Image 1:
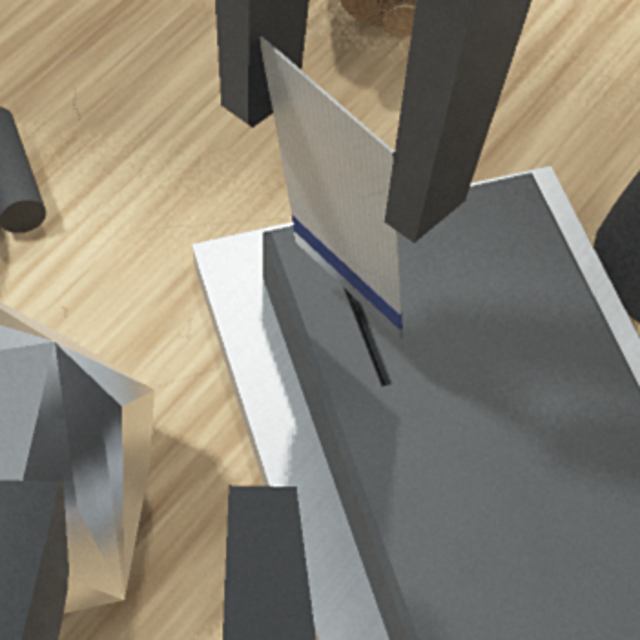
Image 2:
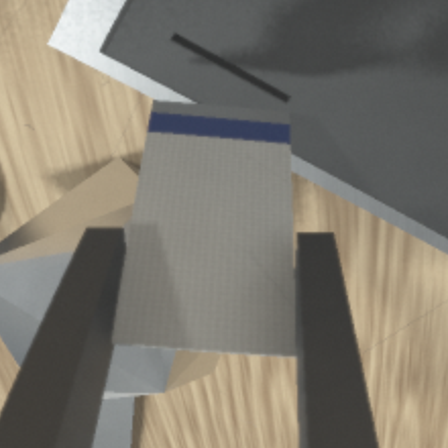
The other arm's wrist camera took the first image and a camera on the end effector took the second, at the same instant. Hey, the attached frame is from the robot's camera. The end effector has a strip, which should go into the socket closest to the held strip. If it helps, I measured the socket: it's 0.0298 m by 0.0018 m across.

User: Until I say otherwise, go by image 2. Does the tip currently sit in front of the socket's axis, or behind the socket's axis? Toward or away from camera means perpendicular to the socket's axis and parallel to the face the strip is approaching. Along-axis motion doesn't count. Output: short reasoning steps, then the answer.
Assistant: Image 2: tip at [221, 106], socket at [232, 69]
Image 1: tip at [348, 289], socket at [362, 321]
Let g be the gap along the axis, d the offset away from image 2's camera, and s the offset to the right in image 2
s ≈ -1.3 mm
In image 2 it looks 8.1 mm out along the axis: 0.43 g + 0.9 d + 0.01 s = 8.1
In image 1 it looks 5.7 mm out along the axis: 0.58 g - 0.6 d - 0.55 s = 5.7
Solving: g = 12.0 mm, d = 3.3 mm
So: Behind
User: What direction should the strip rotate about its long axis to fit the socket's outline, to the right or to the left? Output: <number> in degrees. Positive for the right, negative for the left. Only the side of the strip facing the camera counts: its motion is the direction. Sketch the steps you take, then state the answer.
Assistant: Across its tip, its midline runs from [155, 101] to [286, 113]
Matched to the socket, that would run from [162, 79] to [277, 133]
So it's rolled about 25° to the left
So: 25
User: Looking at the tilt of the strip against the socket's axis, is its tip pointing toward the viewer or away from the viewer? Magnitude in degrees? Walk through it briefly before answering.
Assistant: If it were straight, the strip would be seen about 29° from end-on
It's seen about 39° from end-on
Its tail end leans 39 - 29 = 10° away from the viewer, so its tip points toward the viewer
So: 10 degrees toward
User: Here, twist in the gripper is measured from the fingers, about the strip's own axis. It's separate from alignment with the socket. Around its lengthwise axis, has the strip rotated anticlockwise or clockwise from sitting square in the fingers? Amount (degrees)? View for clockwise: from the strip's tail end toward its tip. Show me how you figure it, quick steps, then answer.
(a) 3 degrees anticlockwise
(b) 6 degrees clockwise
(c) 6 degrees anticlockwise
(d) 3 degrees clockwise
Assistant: Across its tip, its midline runs from [155, 101] to [286, 113]
Square in the fingers, that would run from [155, 106] to [287, 107]
So it's rolled about 6° clockwise
So: b
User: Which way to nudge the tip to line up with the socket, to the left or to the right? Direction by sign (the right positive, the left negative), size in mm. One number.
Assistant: 1.3
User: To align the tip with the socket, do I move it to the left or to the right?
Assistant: Right
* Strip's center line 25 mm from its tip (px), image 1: [339, 217]
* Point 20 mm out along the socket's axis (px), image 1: [369, 257]
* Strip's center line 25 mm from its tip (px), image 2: [214, 192]
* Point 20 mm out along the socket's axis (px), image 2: [227, 112]
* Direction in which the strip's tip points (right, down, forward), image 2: [0.00, -0.73, 0.69]
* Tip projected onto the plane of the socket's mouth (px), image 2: [224, 81]
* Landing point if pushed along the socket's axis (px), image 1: [344, 326]
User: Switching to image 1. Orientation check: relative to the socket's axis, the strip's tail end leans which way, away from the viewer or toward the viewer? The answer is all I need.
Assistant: Toward
